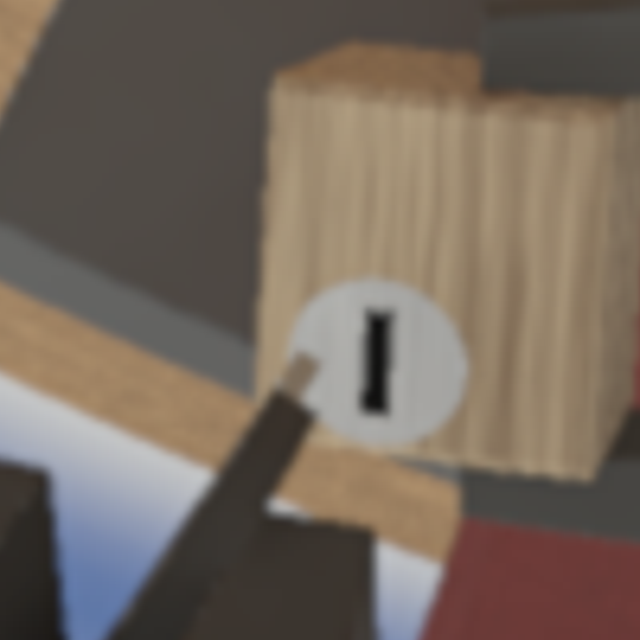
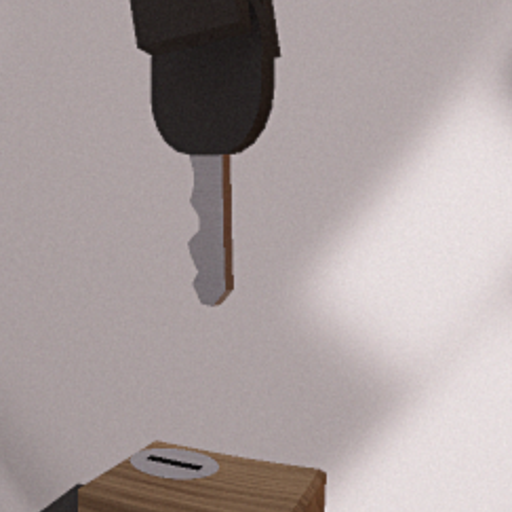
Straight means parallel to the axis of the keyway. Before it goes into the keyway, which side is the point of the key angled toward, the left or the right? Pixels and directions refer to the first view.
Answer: It's angled toward the left.
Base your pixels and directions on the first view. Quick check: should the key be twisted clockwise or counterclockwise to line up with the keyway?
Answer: counterclockwise
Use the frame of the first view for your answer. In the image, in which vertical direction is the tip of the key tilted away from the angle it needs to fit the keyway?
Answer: Up
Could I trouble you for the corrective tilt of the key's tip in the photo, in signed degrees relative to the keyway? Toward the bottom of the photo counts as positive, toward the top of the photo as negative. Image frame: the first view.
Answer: +5°
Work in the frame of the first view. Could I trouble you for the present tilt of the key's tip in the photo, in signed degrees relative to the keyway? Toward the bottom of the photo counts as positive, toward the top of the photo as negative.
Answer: -5°
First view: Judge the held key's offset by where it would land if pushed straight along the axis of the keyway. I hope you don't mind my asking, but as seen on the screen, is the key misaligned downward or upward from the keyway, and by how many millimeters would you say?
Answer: Upward, 5.3 mm
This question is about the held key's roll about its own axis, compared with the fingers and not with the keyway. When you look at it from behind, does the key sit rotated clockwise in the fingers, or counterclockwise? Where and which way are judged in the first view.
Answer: clockwise
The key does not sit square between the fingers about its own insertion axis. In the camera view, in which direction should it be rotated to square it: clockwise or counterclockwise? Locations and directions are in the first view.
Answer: Counterclockwise
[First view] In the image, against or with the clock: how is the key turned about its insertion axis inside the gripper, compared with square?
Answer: with the clock
